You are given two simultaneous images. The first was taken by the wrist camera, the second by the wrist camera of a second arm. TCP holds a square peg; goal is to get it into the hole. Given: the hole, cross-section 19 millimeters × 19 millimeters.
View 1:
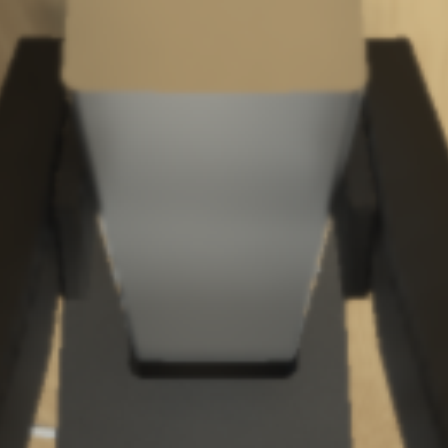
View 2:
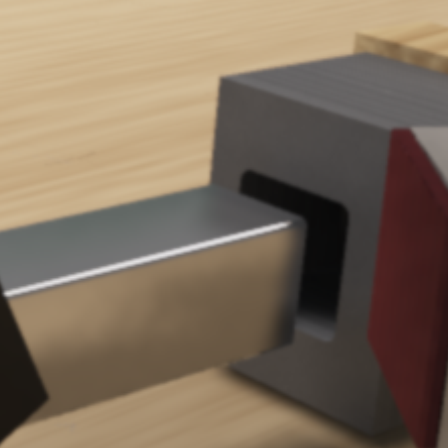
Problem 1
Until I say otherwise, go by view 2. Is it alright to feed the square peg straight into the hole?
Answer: Yes. It's lined up and straight, so push it straight in.
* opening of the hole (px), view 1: (213, 302)
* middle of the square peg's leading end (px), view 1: (214, 288)
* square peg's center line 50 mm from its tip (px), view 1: (214, 129)
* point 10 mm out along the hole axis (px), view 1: (212, 281)
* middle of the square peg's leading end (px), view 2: (249, 263)
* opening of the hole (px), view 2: (286, 254)
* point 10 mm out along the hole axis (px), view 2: (233, 268)
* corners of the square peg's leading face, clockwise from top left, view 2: (208, 182), (307, 219), (292, 347), (197, 303)
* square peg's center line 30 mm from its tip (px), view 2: (74, 309)
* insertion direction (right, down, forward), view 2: [0.80, -0.17, 0.58]
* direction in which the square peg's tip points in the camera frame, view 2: [0.80, -0.18, 0.58]
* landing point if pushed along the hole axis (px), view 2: (285, 254)
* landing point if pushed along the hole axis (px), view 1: (214, 302)
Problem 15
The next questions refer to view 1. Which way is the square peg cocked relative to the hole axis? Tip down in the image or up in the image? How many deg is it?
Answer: 0°
